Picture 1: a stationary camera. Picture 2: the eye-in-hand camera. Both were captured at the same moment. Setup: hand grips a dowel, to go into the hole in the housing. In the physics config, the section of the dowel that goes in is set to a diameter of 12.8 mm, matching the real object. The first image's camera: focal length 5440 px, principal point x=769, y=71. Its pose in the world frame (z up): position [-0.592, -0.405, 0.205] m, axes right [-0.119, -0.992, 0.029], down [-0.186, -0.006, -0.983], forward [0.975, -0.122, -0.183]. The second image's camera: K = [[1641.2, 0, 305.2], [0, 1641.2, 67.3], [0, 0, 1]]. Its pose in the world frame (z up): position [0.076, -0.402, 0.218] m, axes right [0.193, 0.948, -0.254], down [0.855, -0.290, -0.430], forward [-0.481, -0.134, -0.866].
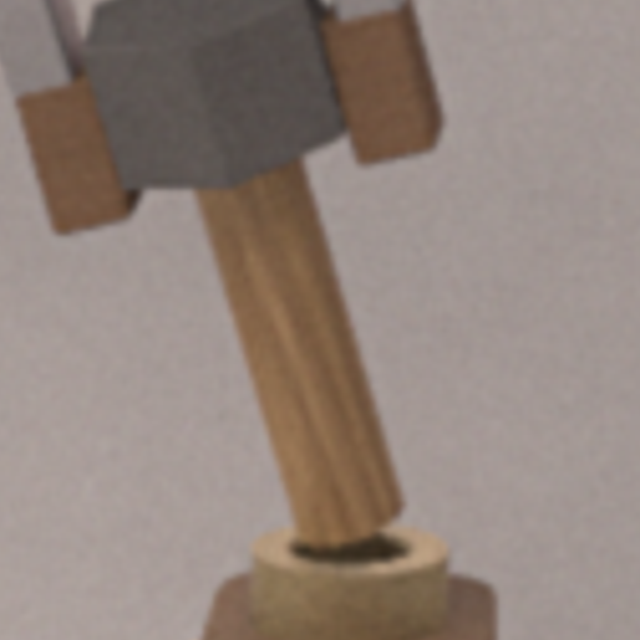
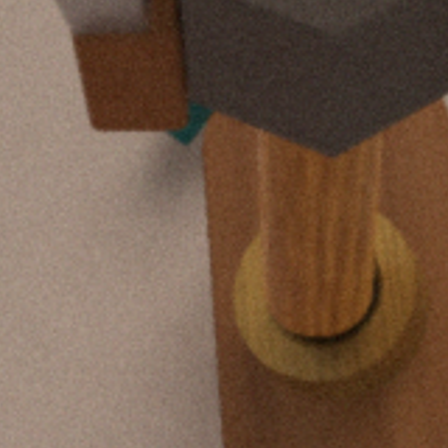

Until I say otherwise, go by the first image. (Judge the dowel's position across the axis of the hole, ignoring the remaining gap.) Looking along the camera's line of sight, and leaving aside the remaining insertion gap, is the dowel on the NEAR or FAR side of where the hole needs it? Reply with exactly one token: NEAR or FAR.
FAR
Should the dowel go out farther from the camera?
No
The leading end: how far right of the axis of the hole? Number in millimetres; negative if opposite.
0.1
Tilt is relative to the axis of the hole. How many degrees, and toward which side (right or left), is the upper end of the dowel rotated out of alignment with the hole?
16° to the left
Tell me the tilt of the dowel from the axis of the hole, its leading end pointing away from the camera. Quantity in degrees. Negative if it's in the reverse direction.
9
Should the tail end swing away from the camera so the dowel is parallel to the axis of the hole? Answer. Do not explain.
Yes
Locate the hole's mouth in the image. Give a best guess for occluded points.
x=350, y=547
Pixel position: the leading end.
x=351, y=517
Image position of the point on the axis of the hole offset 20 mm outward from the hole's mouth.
x=352, y=374
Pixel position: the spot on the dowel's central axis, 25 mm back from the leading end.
x=291, y=320
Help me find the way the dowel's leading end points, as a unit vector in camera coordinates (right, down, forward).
[0.24, 0.91, 0.35]
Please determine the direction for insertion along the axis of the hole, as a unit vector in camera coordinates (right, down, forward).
[-0.03, 0.98, 0.18]
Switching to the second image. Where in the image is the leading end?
x=317, y=288
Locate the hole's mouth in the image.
x=323, y=288
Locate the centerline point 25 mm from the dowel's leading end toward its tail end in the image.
x=319, y=167
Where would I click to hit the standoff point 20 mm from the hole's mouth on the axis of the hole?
x=278, y=230
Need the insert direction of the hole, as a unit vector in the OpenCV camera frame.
[0.25, 0.43, 0.87]
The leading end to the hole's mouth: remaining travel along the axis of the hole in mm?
3.2 mm
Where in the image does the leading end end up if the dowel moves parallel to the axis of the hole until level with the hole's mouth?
x=324, y=296
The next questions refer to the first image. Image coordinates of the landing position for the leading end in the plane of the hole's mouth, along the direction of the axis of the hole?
x=350, y=545
